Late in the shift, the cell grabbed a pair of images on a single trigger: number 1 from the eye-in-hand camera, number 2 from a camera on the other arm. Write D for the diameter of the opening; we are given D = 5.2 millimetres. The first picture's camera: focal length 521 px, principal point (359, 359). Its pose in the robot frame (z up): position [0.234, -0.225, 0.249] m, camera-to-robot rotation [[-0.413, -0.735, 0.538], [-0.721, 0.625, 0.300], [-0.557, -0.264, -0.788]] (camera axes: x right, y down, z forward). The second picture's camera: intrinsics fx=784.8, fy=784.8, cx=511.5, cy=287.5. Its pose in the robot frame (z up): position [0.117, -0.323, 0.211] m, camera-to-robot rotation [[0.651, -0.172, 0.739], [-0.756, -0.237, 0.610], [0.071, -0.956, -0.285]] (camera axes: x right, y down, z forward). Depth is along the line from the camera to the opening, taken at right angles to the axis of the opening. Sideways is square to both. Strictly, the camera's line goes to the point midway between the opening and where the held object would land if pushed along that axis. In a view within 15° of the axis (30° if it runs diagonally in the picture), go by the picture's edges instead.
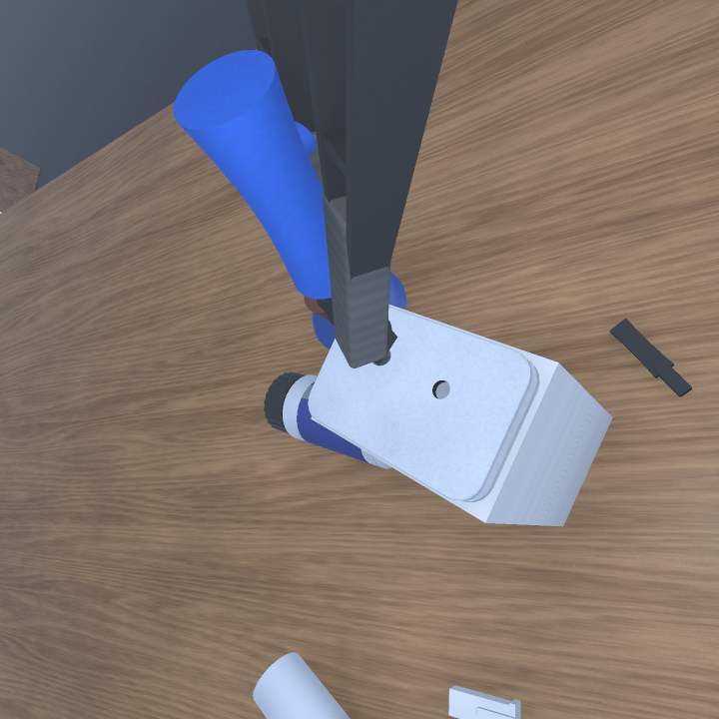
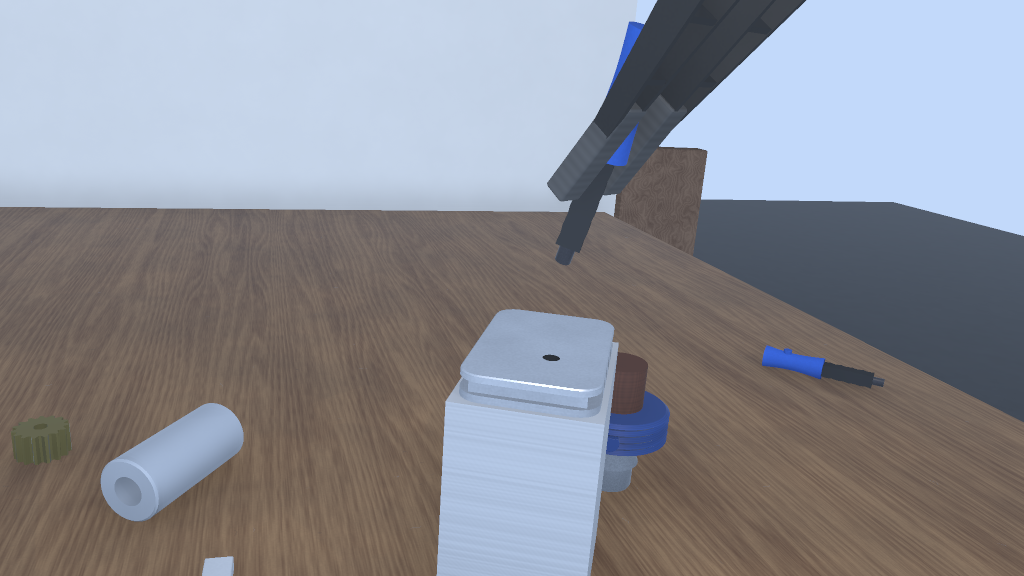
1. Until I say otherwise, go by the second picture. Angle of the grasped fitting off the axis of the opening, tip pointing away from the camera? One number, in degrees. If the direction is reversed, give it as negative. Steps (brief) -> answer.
If it were straight, the grasped fitting would be seen about 76° from end-on
It's seen about 66° from end-on
Its tail end leans 76 - 66 = 10° nearer to the camera, so its tip points further from the camera
Answer: +10
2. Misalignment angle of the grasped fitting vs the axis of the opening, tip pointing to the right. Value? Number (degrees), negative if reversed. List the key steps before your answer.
Tip at (562, 261)
20 mm back along its center line: (586, 199)
If it were straight, that would be at (568, 192)
The difference has a component of 18.4 px to the right
At about 3.6 px/mm, that's 18.4 / 3.6 = 5.1 mm
Its tail end leans asin(5.1 / 20) = 15° that way, so its tip points to the left
Answer: -15
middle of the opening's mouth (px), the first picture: (441, 389)
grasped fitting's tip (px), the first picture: (381, 356)
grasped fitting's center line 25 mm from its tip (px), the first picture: (344, 294)
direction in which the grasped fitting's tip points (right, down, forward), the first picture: [0.30, 0.45, 0.84]
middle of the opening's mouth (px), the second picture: (551, 357)
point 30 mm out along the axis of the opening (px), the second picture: (560, 260)
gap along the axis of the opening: 29.7 mm
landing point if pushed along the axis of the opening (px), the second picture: (553, 357)
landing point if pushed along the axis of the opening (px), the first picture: (439, 386)
